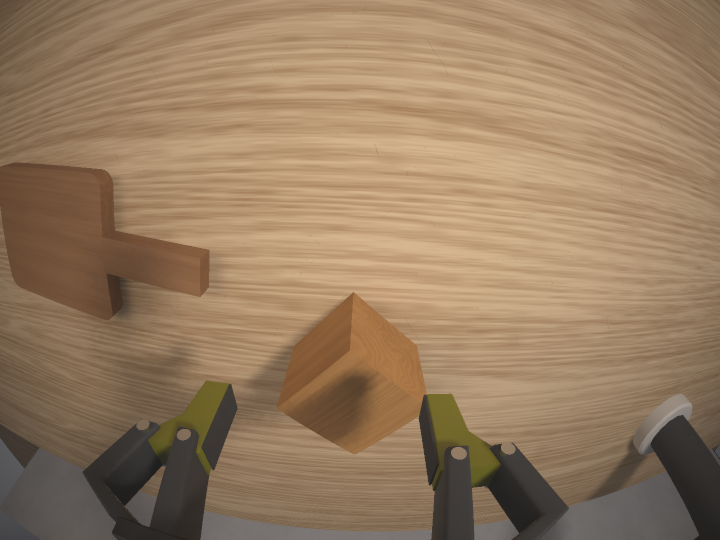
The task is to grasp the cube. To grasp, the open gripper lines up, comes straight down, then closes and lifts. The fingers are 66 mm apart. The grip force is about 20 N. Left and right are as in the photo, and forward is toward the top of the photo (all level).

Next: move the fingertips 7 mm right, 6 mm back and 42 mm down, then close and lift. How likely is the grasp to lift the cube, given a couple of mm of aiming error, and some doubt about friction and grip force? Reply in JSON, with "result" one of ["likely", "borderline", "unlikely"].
{"result": "unlikely"}
